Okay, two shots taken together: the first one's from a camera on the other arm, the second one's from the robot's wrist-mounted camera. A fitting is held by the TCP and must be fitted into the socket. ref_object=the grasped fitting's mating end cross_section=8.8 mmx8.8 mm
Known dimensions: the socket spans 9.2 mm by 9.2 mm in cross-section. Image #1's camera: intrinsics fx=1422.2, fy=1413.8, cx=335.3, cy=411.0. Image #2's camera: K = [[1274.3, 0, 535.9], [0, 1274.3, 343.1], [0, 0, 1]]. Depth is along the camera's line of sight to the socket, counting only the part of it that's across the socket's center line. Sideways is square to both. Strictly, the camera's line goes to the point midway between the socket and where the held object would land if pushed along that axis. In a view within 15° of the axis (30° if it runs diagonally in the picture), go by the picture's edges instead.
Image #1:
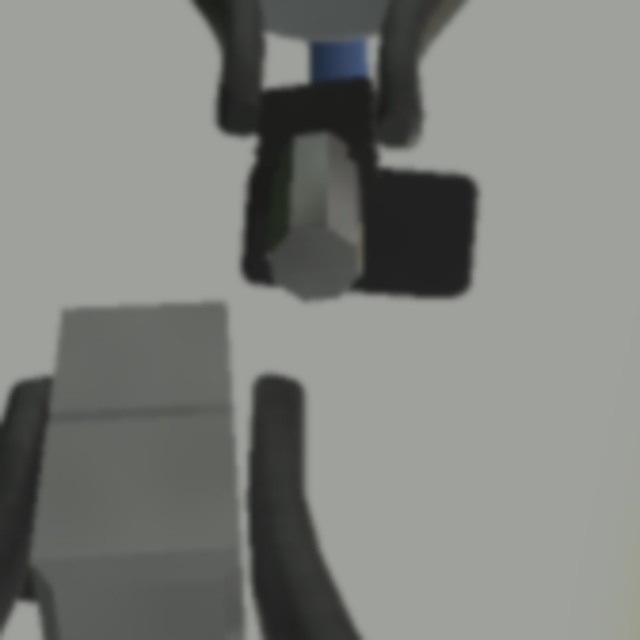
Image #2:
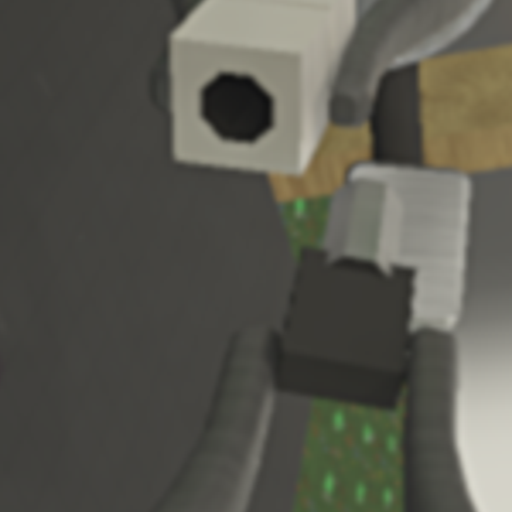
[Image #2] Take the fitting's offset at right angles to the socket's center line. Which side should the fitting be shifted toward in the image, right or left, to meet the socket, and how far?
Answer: Left, 19.8 mm
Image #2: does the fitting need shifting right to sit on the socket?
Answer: no
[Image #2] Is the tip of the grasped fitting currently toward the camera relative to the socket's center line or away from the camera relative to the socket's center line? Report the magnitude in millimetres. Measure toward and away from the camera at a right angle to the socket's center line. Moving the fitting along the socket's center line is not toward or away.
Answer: Away, 3.0 mm
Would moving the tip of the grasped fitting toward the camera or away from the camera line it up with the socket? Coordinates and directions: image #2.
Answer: Toward
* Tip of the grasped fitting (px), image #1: [315, 265]
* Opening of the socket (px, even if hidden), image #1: [150, 372]
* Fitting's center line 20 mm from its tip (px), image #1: [317, 170]
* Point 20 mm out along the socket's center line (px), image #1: [153, 276]
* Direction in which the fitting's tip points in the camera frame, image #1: [0.00, 0.60, -0.80]
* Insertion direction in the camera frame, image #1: [0.09, 0.57, -0.82]
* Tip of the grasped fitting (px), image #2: [366, 208]
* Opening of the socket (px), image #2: [237, 108]
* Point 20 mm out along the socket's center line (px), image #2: [191, 173]
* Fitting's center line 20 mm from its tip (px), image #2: [353, 291]
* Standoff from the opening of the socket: 1.4 mm
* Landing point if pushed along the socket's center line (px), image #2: [368, 203]
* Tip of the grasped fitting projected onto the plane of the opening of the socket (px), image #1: [316, 272]
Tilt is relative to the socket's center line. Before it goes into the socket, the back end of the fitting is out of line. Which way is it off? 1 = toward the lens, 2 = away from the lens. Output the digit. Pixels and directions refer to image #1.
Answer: 1
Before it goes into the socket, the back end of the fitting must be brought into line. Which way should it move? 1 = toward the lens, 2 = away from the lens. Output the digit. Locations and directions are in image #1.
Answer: 2
